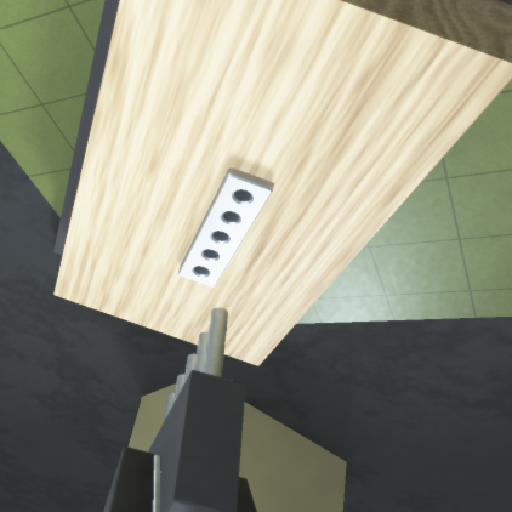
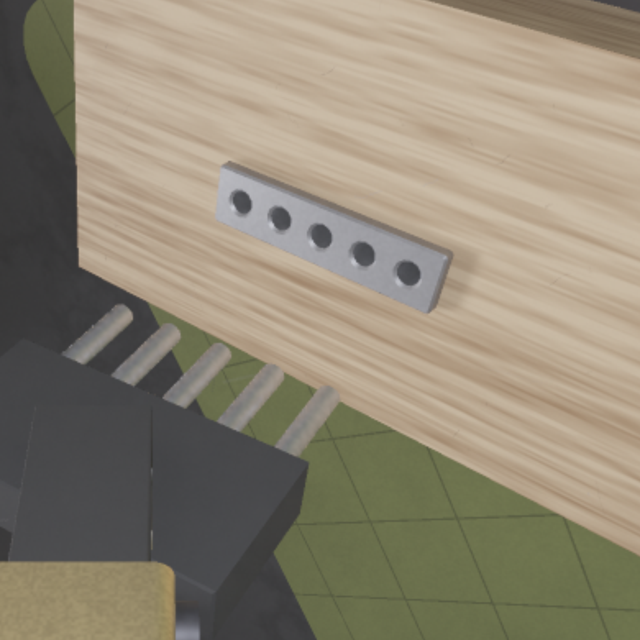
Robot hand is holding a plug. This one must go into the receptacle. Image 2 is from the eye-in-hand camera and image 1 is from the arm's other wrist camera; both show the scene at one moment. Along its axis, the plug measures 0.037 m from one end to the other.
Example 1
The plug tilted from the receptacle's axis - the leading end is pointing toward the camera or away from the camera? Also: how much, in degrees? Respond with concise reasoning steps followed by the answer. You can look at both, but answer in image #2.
Leading end at [221, 352]
10 mm back along its center line: [182, 394]
If it were straight, that would be at [175, 387]
The difference has a component of 1.1 px toward the camera
At about 4.9 px/mm, that's 1.1 / 4.9 = 0.2 mm
Its back end leans asin(0.2 / 10) = 1° that way, so its leading end points away from the camera
So: Away, 1°
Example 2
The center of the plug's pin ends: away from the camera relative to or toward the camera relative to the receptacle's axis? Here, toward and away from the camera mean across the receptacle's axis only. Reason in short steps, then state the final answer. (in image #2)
Image #2: leading end at [221, 352], receptacle at [320, 237]
Image #1: leading end at [195, 358], receptacle at [220, 237]
Let g be the gap along the axis, d the offset away from image #2's camera, and s the offset downward in image #2
s ≈ 5.2 mm
In image #2 it looks 18.9 mm out along the axis: 0.61 g + 0.79 d - 0.02 s = 18.9
In image #1 it looks 0.8 mm across the axis (right is positive): 0.68 d + 0.73 s = 0.8
Solving: g = 36.9 mm, d = -4.4 mm
So: Toward
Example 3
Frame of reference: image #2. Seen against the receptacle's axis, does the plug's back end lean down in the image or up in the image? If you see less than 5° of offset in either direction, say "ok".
Down
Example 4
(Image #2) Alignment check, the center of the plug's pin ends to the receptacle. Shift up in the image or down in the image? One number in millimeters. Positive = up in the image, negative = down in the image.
5.2
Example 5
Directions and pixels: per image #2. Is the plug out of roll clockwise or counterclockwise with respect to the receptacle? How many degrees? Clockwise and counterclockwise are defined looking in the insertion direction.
Counterclockwise, 1°
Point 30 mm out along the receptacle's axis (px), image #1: [194, 345]
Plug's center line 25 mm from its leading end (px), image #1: [178, 480]
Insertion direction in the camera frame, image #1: [0.25, -0.75, 0.61]
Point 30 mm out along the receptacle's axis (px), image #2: [210, 314]
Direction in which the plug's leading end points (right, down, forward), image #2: [0.54, -0.62, 0.57]
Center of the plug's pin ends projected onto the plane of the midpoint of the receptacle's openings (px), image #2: [356, 251]
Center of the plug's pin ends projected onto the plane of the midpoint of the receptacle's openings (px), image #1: [227, 220]
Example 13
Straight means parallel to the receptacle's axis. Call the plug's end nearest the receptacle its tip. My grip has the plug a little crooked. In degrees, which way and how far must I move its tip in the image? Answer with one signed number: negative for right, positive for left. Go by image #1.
-4°
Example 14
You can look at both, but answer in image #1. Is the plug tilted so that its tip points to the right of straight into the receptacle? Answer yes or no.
no
